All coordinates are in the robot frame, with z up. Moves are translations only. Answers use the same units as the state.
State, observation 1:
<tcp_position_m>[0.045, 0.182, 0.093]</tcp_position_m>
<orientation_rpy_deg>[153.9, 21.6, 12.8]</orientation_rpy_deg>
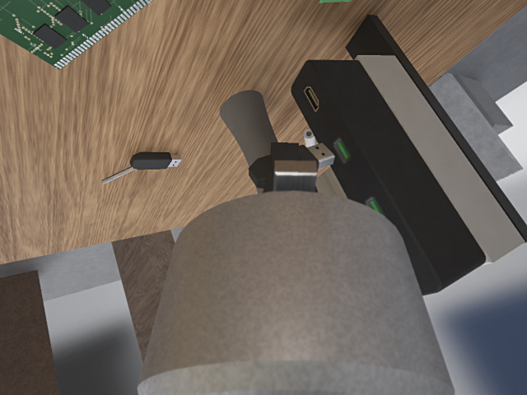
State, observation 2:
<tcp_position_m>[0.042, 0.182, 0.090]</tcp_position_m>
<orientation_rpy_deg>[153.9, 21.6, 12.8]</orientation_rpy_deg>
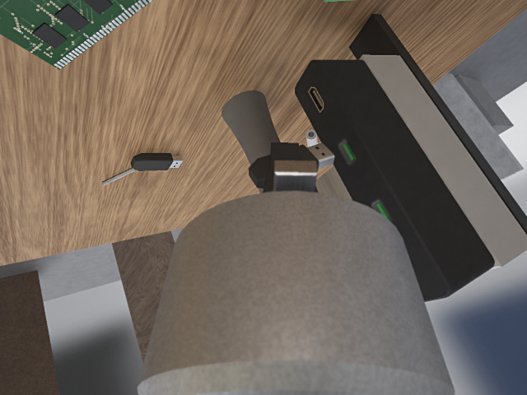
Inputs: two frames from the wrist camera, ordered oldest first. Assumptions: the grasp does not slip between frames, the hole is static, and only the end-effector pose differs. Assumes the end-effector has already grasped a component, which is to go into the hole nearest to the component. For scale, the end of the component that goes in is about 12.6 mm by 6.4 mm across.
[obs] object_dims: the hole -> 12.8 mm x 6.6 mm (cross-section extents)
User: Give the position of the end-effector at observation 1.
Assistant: [0.045, 0.182, 0.093]
